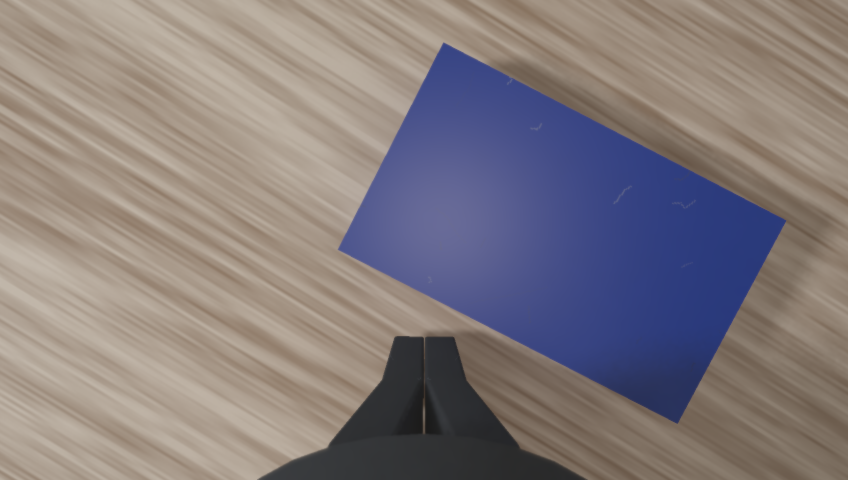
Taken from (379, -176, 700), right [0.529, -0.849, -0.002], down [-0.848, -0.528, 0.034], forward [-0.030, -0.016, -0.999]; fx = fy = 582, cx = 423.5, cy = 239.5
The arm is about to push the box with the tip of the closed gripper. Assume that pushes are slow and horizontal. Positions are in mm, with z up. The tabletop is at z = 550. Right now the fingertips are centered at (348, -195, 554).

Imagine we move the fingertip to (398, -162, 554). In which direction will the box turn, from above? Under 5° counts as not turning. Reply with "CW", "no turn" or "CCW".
CW

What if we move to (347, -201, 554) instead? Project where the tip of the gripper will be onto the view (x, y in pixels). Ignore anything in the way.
(443, 381)

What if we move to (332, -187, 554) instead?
(362, 403)

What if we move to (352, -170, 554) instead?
(348, 301)
